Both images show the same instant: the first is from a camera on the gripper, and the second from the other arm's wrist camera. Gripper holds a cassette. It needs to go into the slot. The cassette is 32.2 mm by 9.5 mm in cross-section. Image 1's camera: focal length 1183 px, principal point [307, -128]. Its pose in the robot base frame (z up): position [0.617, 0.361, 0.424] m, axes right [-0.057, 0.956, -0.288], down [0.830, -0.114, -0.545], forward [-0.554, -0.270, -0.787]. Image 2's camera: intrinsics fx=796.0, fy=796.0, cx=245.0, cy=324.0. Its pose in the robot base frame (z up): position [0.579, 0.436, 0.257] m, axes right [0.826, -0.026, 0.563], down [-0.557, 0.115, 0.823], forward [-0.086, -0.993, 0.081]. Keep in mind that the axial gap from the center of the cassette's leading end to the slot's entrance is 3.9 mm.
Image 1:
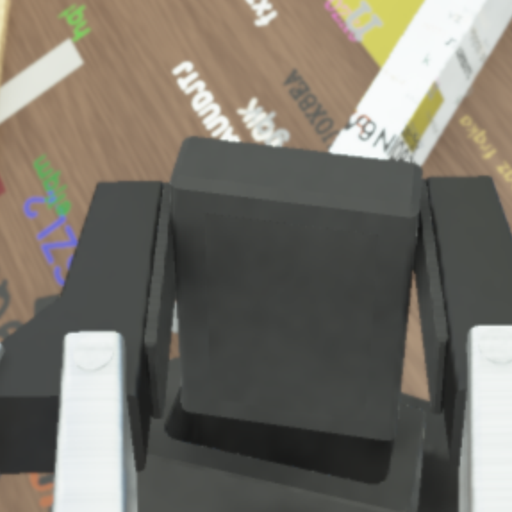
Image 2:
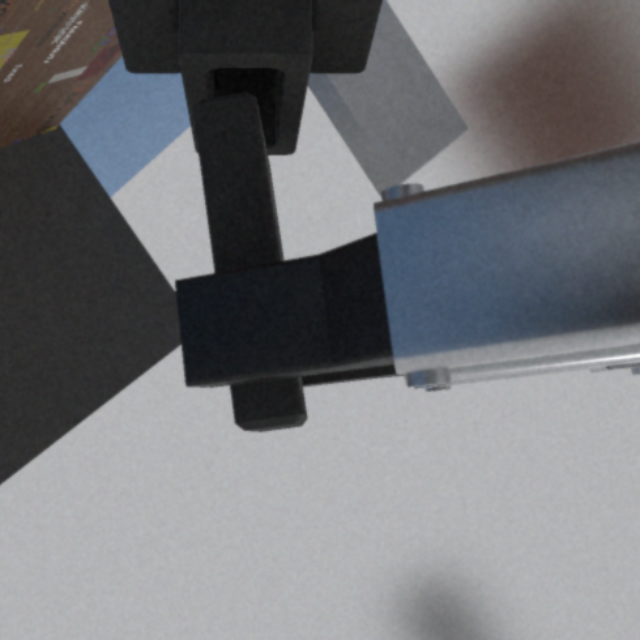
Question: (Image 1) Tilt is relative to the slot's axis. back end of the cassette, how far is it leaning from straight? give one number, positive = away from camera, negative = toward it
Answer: -8.0°
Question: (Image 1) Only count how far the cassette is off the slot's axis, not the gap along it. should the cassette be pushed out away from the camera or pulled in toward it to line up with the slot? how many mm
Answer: pulled in toward the camera, 1.5 mm
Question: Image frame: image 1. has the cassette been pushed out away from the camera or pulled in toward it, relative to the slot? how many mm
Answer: pushed out away from the camera, 1.5 mm
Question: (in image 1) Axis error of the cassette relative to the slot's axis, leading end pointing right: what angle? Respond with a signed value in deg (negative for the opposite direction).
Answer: 0.1
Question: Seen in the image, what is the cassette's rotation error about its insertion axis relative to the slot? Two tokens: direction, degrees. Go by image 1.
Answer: anticlockwise 5.6
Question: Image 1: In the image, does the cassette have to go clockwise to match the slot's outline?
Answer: Yes.
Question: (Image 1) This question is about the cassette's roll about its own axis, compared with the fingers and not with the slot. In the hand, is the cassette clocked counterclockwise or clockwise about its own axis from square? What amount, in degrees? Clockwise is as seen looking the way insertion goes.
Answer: clockwise, 9.0 degrees
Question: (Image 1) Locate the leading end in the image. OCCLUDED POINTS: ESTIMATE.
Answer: [291, 402]
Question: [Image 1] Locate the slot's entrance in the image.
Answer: [280, 429]
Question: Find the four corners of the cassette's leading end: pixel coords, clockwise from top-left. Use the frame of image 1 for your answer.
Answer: [199, 367], [392, 394], [388, 438], [189, 409]
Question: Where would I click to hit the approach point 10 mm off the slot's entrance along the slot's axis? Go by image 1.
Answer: [282, 379]
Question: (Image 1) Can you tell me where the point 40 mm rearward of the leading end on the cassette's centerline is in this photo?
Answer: [296, 215]
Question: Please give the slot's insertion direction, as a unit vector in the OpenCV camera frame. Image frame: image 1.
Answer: [-0.03, 0.92, 0.40]
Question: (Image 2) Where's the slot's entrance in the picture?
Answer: [245, 113]
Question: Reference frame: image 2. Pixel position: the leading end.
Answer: [234, 134]
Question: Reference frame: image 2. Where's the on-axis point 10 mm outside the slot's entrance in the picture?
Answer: [245, 171]
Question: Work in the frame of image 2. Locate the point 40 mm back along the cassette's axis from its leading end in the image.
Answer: [268, 373]
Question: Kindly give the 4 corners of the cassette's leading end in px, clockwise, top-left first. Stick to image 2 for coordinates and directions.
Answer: [199, 100], [247, 91], [263, 161], [224, 167]
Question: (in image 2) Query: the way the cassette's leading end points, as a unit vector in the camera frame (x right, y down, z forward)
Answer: [-0.14, -0.98, 0.15]
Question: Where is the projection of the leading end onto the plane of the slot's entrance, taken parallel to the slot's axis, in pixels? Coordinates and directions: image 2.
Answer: [234, 111]
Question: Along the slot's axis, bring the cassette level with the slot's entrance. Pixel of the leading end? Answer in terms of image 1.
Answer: [291, 421]
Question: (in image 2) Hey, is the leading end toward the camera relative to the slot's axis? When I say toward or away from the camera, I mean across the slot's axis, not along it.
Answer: yes
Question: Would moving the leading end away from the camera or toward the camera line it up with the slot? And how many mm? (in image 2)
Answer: away, 1.1 mm
